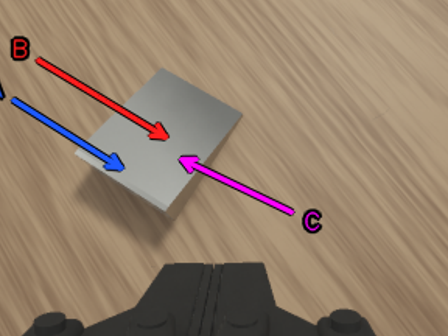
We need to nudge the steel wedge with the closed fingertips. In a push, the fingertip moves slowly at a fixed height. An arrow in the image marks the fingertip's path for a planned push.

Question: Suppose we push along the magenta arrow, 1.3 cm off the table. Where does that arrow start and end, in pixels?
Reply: From (291, 212) to (182, 159)

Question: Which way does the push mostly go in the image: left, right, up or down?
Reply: left

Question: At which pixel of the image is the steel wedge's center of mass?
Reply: (156, 149)

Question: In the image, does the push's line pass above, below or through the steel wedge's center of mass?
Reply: Through it

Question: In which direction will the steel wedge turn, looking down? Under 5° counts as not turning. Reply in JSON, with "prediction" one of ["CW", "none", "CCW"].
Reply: {"prediction": "none"}
